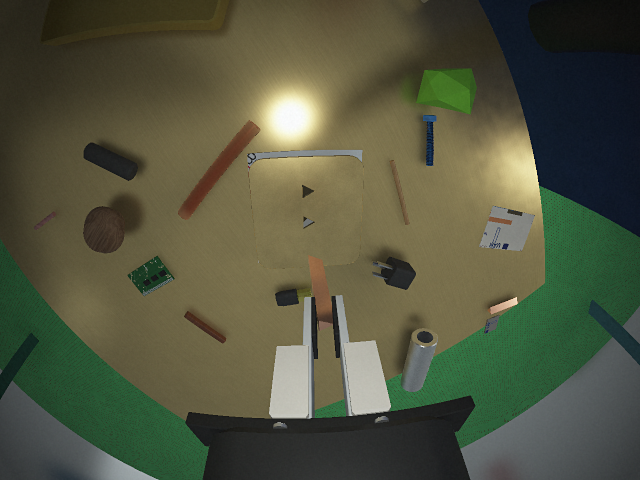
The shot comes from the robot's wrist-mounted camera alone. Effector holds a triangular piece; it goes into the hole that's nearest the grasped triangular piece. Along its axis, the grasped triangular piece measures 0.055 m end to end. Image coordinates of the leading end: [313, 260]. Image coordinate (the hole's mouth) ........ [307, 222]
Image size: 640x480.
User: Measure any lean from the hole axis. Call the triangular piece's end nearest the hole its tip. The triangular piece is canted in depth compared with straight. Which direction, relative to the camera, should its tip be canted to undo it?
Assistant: Away from the camera
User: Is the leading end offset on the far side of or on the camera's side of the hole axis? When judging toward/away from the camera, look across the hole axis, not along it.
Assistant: far side
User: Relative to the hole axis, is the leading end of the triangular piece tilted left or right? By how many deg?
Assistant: left, 0.2°
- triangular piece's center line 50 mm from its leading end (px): [323, 318]
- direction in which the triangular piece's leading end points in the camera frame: [-0.14, -0.61, 0.78]
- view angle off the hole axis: 21.8°
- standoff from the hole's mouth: 62.6 mm
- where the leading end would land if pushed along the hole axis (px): [307, 226]
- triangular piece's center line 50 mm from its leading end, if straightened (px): [320, 305]
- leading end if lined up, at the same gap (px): [312, 256]
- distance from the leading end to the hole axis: 3.3 mm
